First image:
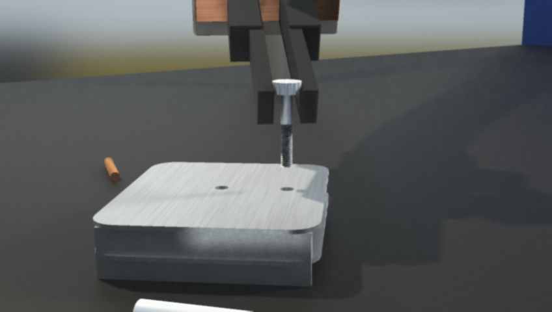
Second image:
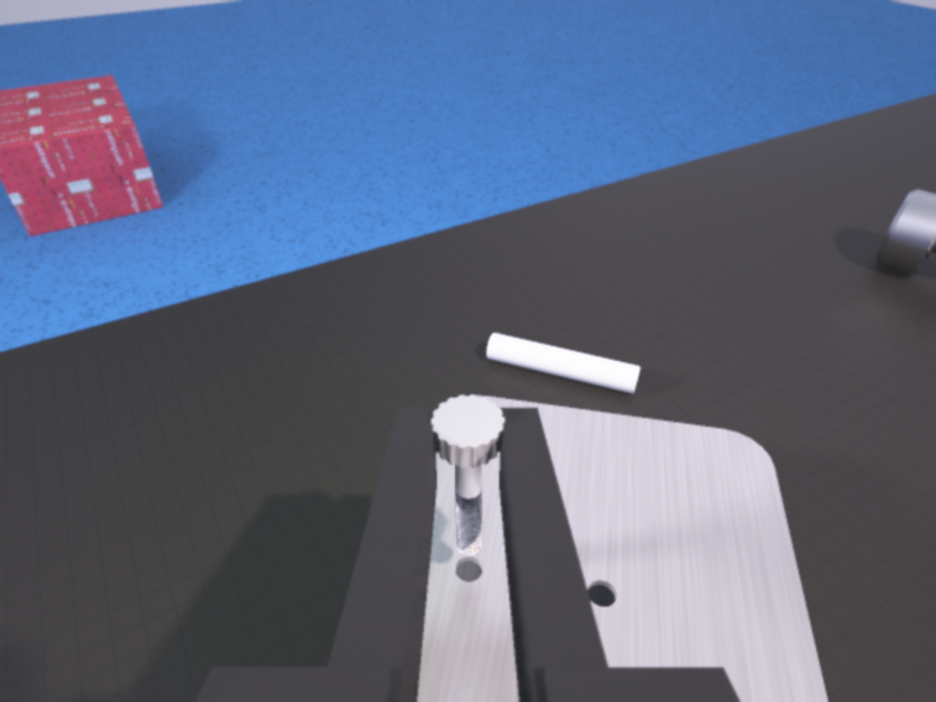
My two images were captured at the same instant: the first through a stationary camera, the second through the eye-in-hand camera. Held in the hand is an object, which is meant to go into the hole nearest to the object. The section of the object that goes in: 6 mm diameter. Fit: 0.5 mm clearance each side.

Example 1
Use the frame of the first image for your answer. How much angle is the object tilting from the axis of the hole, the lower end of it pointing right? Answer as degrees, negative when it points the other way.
0
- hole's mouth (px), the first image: (286, 189)
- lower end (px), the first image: (286, 166)
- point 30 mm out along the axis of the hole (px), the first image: (286, 130)
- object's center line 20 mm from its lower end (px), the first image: (286, 127)
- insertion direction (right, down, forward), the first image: [0.01, 0.97, 0.22]
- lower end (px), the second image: (468, 544)
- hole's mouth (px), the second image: (468, 569)
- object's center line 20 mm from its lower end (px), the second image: (468, 492)
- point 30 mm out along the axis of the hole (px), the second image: (468, 495)
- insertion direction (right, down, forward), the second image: [0.00, 0.77, 0.64]
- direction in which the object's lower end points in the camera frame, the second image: [0.01, 0.77, 0.64]
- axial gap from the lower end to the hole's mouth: 11.5 mm
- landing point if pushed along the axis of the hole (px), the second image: (468, 570)
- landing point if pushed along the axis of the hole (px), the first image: (286, 188)
